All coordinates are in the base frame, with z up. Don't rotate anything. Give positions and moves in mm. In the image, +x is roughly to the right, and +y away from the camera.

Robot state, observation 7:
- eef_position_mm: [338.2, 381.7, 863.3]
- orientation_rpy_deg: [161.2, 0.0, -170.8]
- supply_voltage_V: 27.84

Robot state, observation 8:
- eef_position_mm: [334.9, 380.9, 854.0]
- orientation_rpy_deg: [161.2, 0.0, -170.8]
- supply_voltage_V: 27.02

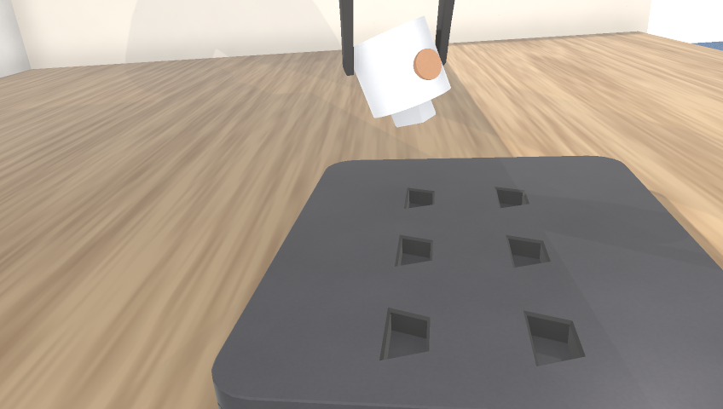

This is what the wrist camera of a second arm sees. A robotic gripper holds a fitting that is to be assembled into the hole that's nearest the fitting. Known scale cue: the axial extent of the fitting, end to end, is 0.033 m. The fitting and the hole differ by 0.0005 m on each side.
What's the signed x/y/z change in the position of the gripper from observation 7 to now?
[-3.3, -0.8, -9.3]
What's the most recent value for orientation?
[161.2, 0.0, -170.8]
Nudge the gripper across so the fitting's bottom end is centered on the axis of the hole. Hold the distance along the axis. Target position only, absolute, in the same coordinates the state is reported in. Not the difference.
[334.9, 380.9, 854.0]
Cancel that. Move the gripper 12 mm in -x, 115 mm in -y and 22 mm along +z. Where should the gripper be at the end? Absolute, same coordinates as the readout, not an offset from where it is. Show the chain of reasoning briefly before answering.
Now at [334.9, 380.9, 854.0]
Move by [-12.0, -115.0, 22.0]
x: 334.9 - 12.0 = 322.9
y: 380.9 - 115.0 = 265.9
z: 854.0 + 22.0 = 876.0
=> [322.9, 265.9, 876.0]
